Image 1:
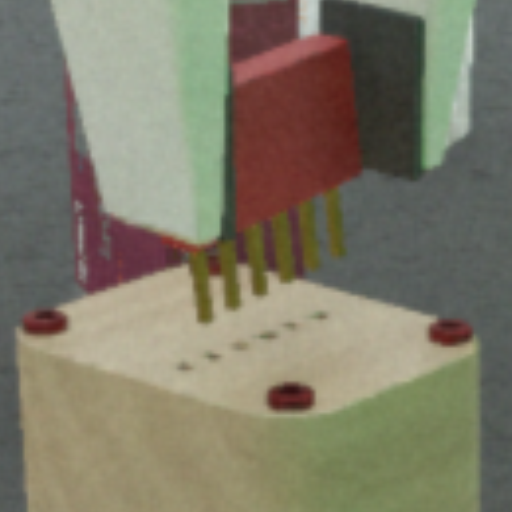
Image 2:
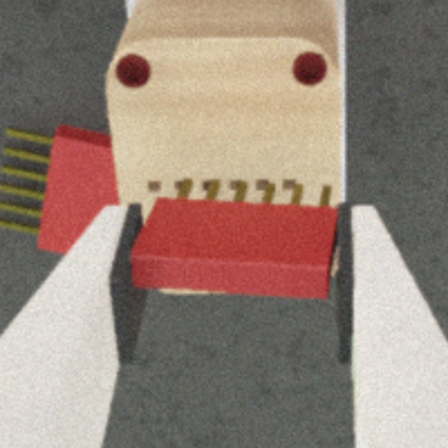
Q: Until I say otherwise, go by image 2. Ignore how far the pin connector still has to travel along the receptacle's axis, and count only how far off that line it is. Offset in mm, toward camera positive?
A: 3.9 mm
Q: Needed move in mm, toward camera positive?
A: -3.9 mm
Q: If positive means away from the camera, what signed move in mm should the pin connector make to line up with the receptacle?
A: +3.9 mm
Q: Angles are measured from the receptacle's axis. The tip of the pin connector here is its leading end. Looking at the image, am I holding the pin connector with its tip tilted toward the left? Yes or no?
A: No
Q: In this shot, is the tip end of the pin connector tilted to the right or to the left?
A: It's tilted to the right.
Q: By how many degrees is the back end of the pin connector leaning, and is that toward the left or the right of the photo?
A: 6°, toward the left.
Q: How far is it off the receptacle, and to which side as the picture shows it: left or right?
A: 6.5 mm to the right
